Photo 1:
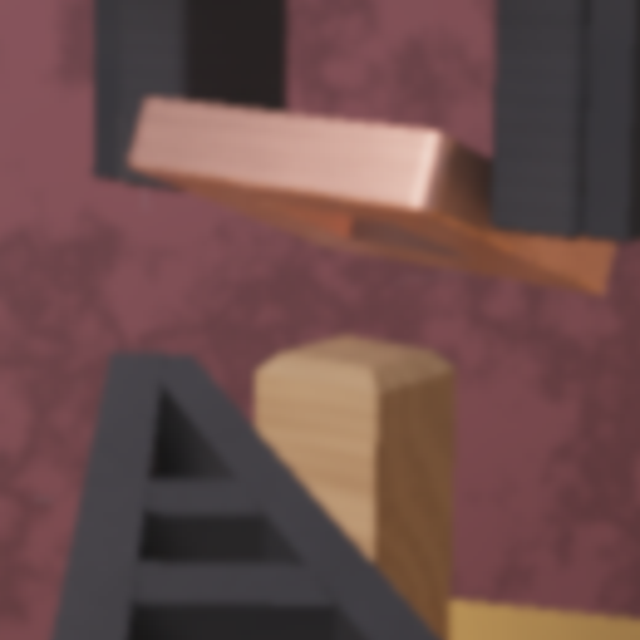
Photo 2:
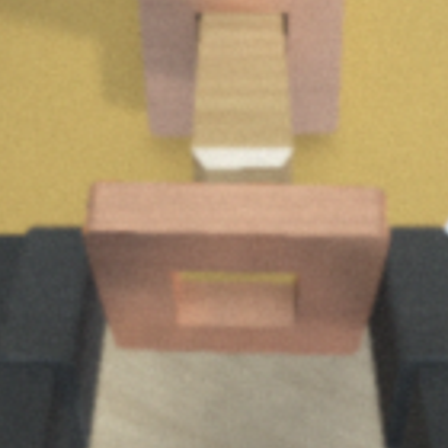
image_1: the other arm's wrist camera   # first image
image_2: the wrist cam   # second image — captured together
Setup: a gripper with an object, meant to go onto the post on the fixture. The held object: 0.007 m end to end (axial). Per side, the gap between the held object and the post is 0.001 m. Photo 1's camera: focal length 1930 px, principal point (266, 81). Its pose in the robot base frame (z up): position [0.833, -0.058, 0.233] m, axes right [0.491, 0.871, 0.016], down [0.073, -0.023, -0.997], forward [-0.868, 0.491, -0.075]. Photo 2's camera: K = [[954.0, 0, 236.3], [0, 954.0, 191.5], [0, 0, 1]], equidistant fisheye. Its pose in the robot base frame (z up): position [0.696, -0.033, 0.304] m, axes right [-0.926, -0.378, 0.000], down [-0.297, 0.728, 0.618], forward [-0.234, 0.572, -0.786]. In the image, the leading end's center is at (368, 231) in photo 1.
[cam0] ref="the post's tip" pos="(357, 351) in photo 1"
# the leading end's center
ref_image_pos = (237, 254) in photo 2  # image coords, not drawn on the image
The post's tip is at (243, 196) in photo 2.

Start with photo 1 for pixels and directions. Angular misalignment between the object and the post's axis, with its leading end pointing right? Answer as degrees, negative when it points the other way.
-13
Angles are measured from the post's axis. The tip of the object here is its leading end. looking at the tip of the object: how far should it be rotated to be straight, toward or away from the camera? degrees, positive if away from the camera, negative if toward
+15°
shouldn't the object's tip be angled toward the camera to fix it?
no
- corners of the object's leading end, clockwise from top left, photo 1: (120, 164), (426, 211), (610, 296), (324, 247)
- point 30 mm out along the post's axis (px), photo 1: (362, 72)
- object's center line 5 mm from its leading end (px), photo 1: (379, 186)
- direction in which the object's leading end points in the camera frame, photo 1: [-0.25, 0.95, -0.18]
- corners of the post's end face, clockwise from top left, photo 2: (205, 167), (280, 166), (280, 224), (208, 225)
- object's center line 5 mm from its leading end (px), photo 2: (236, 285)
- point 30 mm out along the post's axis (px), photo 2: (244, 338)
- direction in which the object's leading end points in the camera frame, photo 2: [0.03, -0.85, 0.53]
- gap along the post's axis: 13.1 mm
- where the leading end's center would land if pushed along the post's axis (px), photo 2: (237, 198)
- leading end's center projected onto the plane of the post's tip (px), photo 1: (366, 352)
